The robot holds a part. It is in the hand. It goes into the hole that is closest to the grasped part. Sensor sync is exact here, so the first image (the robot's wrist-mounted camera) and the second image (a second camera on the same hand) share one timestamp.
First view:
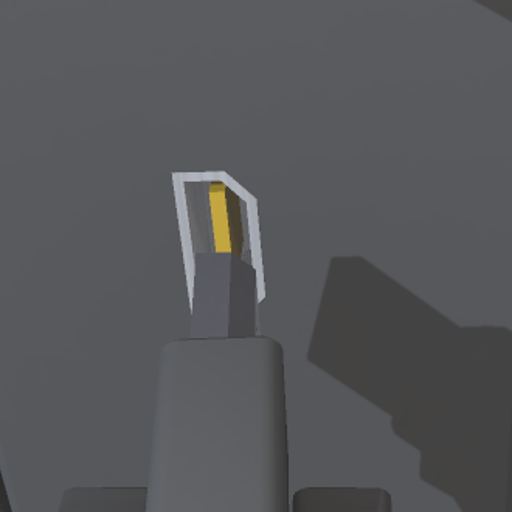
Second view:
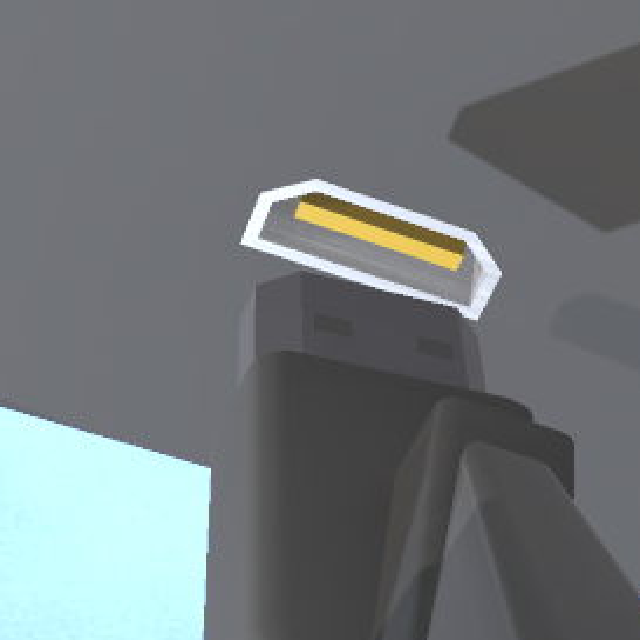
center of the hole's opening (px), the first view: (221, 249)
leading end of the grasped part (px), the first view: (231, 309)
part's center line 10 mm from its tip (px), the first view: (227, 412)
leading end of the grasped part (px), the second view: (366, 314)
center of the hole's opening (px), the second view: (378, 244)
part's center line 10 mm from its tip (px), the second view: (375, 440)
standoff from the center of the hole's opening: 0.84 cm
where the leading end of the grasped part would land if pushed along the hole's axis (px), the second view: (383, 225)
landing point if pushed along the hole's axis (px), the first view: (240, 247)

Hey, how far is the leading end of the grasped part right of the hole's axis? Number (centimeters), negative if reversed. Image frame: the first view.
+0.15

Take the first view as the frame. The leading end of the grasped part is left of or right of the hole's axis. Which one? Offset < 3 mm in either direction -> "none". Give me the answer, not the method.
none

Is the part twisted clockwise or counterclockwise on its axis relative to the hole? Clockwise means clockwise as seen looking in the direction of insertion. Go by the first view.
clockwise

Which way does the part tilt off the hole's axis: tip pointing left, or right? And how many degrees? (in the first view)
5° left

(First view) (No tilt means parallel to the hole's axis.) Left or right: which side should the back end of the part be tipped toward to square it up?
Left

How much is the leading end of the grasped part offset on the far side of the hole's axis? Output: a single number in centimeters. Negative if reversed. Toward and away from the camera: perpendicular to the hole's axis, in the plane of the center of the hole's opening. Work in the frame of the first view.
-0.06

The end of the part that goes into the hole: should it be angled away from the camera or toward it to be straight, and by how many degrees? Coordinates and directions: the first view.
Away from the camera, 9°

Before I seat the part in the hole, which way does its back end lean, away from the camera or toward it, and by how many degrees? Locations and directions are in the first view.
Away from the camera, by 9 degrees.
